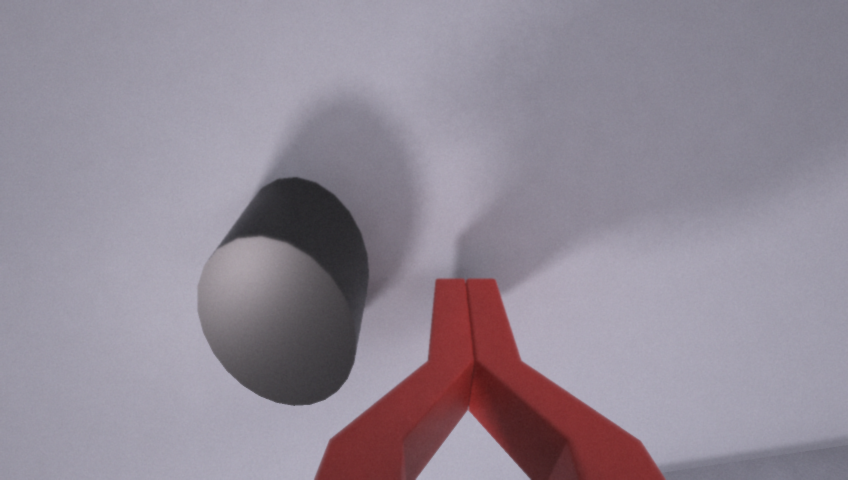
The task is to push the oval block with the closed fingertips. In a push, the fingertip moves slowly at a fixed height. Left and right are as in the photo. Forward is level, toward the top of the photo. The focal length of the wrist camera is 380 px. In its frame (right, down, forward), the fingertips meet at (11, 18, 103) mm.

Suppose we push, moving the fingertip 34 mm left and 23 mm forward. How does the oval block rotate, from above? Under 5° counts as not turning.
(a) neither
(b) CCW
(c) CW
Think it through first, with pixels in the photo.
The push goes from (463, 307) to (325, 236).
In the photo, it goes mostly left.
The center of mass is at (295, 300). Projected to the push's height, it's at (298, 291).
The push's line passes above the center of mass.
Pushing left, above the center of mass, turns it counterclockwise.
Answer: b

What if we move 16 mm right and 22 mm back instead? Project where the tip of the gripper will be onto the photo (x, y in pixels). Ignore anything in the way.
(510, 357)
